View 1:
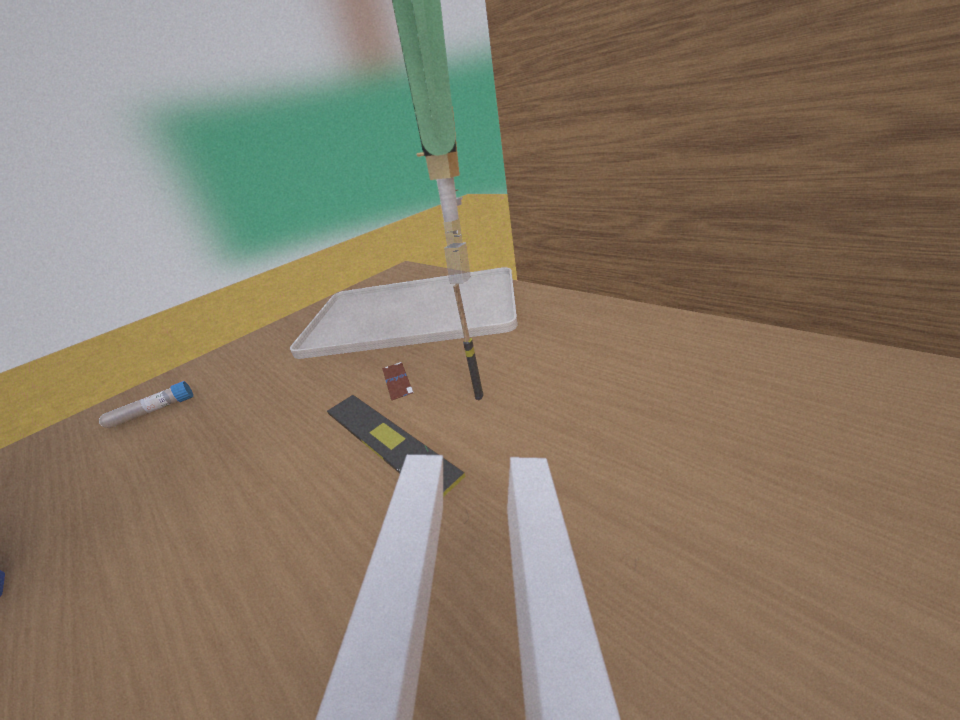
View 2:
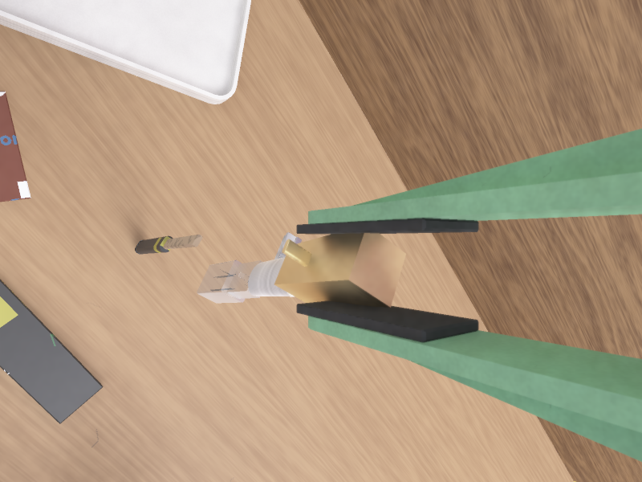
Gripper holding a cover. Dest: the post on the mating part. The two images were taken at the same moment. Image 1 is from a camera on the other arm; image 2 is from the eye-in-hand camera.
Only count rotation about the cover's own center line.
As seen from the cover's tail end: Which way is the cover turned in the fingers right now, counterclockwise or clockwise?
clockwise
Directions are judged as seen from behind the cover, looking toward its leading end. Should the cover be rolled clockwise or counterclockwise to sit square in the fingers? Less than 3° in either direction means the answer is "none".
counterclockwise
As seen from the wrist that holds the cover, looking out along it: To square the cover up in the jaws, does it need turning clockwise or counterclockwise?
counterclockwise
